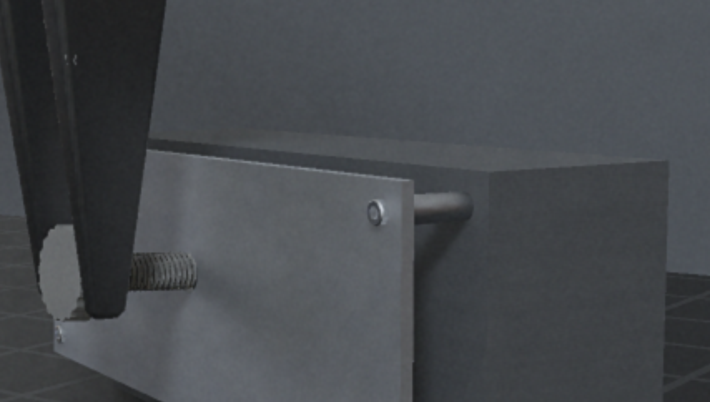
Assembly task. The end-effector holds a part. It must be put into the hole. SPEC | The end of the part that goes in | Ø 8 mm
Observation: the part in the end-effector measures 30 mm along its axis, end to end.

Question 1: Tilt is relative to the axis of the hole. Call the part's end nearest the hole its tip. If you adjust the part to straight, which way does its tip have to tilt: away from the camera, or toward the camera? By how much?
Toward the camera, 4 degrees
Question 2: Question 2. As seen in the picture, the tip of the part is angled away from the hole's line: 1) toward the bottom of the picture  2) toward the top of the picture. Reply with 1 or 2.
1
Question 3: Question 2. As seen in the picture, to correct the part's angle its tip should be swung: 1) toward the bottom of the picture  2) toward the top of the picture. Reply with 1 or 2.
2
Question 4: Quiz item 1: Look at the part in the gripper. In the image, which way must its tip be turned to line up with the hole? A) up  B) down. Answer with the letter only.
A
